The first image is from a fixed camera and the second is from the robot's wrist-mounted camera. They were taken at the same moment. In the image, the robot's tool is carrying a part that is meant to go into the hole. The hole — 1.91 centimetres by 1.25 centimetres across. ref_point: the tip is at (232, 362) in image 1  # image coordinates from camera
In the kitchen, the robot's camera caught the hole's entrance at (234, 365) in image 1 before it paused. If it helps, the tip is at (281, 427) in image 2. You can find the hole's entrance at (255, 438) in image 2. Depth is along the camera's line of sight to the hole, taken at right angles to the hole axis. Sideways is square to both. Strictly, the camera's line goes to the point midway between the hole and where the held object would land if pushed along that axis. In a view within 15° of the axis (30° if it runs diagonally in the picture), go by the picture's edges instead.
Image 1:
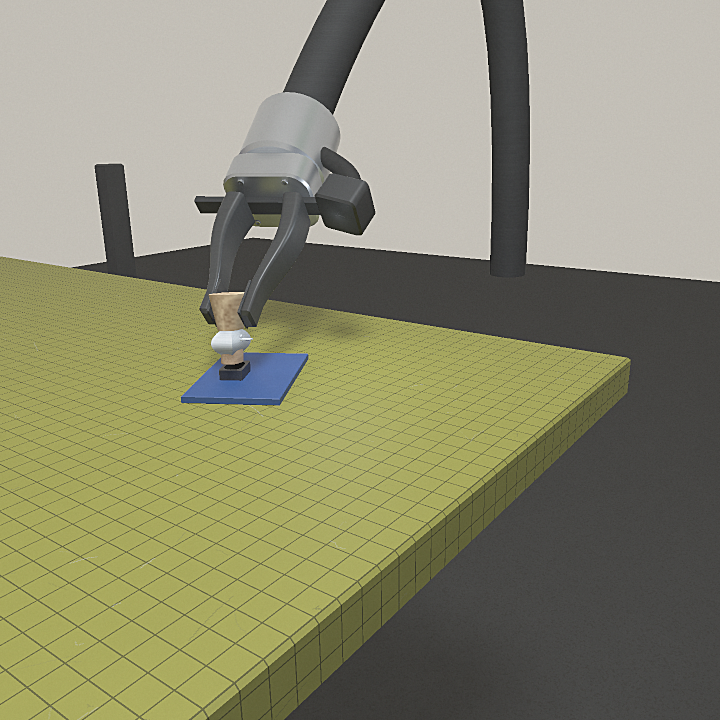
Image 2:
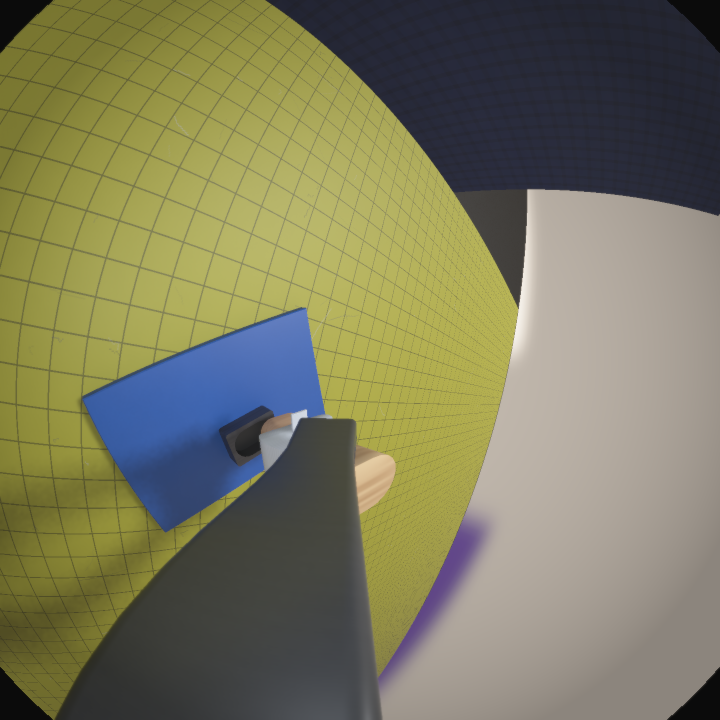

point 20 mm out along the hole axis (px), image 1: (232, 337)
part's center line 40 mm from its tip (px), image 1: (229, 303)
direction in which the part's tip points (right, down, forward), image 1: [0.02, 0.99, 0.16]
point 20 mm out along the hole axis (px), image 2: (284, 459)
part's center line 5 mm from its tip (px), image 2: (286, 433)
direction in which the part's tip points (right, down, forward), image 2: [-0.65, -0.26, 0.71]
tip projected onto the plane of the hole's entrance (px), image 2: (273, 423)
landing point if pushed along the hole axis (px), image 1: (233, 370)

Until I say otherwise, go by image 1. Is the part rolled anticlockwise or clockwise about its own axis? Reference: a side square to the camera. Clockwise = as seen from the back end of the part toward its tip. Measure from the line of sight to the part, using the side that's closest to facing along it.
clockwise

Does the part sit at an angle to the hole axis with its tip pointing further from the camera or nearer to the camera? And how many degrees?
nearer, 9°

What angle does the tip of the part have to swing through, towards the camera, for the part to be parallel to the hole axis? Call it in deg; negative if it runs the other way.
-9

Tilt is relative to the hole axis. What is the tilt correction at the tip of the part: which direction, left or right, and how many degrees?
Right, 2°

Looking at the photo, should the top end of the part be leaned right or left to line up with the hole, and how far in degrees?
Left, 2°

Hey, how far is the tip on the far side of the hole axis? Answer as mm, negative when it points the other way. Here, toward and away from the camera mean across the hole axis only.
-10.2

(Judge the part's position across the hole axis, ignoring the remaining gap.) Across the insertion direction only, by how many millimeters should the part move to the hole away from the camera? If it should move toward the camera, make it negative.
+10.2 mm

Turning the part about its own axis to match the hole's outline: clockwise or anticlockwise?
anticlockwise

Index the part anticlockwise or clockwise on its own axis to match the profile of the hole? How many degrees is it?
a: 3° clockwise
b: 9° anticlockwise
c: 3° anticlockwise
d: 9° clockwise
b
